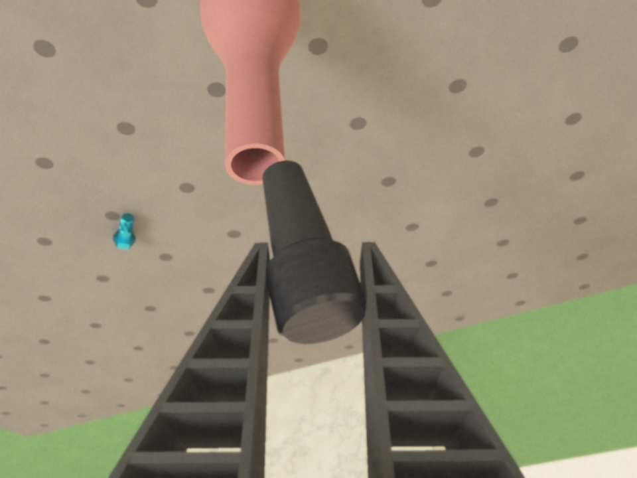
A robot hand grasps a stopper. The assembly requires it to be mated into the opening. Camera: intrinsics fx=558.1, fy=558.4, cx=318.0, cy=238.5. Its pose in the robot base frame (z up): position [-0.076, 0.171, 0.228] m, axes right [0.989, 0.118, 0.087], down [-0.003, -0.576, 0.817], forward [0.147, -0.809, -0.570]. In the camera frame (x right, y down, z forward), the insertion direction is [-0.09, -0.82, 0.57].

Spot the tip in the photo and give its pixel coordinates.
(282, 175)

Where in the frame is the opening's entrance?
(255, 165)

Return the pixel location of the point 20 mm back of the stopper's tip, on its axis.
(301, 242)

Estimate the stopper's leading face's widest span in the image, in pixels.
42

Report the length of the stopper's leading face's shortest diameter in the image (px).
28

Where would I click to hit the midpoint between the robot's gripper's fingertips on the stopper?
(315, 253)

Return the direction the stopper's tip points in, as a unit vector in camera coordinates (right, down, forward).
[-0.24, -0.78, 0.58]

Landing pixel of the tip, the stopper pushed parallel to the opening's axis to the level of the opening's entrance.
(278, 110)

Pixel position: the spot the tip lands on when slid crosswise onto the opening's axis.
(257, 228)

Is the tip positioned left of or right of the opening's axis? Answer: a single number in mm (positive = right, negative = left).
+7

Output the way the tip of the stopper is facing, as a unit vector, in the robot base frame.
[-0.15, -0.04, -0.99]

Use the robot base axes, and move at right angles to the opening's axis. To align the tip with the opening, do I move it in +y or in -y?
-y

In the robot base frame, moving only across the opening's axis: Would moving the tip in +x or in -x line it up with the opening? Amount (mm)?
5 mm -x

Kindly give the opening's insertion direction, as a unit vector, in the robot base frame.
[0.00, 0.00, -1.00]

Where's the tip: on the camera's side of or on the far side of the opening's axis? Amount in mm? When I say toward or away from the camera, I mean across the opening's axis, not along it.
20 mm to the camera's side

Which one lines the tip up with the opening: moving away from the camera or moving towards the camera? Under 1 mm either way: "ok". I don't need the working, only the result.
away

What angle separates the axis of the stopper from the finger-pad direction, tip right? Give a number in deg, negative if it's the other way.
-13

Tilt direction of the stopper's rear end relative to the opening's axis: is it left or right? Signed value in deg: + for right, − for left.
+9

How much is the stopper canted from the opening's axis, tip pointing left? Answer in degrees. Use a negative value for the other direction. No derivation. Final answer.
+9

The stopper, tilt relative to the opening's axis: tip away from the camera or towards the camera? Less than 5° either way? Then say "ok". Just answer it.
ok
